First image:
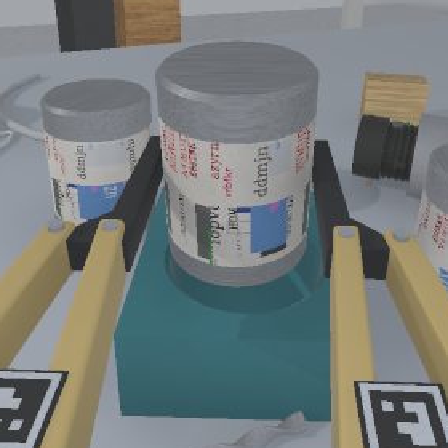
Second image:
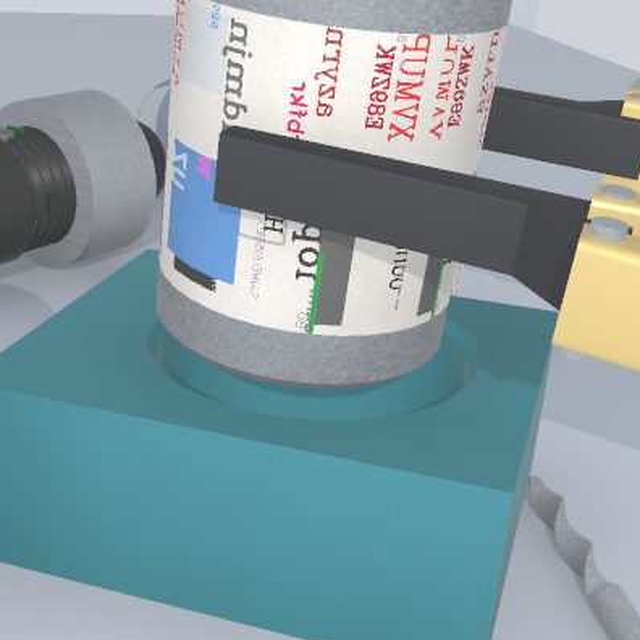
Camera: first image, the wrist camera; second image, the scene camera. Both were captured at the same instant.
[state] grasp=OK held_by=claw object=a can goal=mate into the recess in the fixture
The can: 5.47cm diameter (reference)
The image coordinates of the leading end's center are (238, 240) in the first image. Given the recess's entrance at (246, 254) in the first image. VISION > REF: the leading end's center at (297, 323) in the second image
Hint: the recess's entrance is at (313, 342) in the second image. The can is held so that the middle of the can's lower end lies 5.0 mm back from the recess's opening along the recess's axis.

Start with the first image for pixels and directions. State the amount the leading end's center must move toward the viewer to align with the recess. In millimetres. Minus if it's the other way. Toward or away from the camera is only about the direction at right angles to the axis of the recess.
2.4
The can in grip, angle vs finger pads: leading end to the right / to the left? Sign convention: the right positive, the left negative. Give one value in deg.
0
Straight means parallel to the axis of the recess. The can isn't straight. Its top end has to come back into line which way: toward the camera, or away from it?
away
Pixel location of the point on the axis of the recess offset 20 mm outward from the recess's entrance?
(248, 212)
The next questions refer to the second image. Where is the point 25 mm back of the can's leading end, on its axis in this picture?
(314, 199)
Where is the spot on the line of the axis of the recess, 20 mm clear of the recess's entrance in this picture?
(320, 245)
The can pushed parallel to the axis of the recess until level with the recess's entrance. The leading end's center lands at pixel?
(296, 347)
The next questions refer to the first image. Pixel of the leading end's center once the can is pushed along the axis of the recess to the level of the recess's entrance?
(237, 250)
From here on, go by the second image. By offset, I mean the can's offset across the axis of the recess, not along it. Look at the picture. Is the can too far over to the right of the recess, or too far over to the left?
left
